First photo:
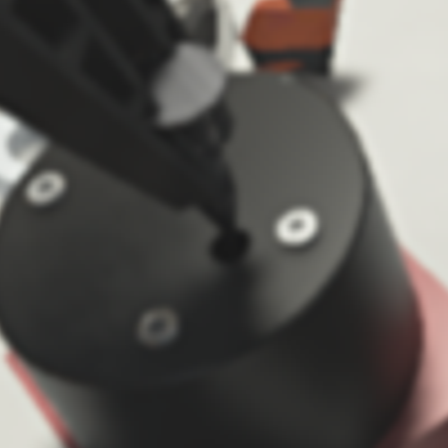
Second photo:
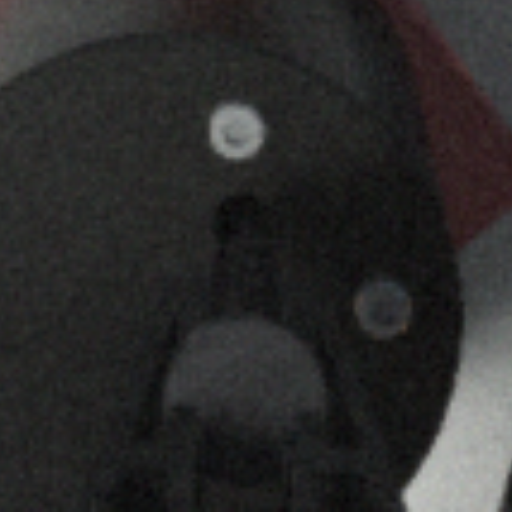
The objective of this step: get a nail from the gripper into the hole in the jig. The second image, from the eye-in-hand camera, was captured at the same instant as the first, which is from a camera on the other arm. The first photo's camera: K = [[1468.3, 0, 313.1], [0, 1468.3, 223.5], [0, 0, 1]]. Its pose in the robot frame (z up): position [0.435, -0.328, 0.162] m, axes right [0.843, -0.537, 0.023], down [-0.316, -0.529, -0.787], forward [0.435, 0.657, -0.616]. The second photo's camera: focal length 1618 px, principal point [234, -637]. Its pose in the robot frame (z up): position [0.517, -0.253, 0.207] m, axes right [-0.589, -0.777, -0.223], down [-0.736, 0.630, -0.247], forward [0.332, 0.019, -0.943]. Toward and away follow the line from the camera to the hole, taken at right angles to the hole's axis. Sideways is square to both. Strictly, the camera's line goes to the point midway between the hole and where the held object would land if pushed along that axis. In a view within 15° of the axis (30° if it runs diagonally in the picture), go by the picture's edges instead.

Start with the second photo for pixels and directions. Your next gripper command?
Tilt the nail's back end 4° to the far side, pivoting on its tip. Move the nail 1 mm to the far side. Then slide it straight in.
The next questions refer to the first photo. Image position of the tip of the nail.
[232, 239]
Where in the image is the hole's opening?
[230, 245]
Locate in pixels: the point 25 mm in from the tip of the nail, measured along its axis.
[180, 103]
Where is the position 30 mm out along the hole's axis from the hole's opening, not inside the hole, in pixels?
[148, 82]
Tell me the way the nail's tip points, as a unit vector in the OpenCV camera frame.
[0.20, 0.64, 0.75]
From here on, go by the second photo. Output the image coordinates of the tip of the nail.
[244, 223]
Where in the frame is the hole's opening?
[244, 224]
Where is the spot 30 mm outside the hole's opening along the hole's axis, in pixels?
[244, 444]
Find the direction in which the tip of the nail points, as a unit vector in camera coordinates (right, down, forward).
[0.01, 0.05, 1.00]
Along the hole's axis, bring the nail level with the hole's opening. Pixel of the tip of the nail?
[244, 216]
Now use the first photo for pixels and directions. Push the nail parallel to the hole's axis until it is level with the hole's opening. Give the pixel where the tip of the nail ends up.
[235, 245]
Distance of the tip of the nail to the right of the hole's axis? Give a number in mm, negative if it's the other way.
1
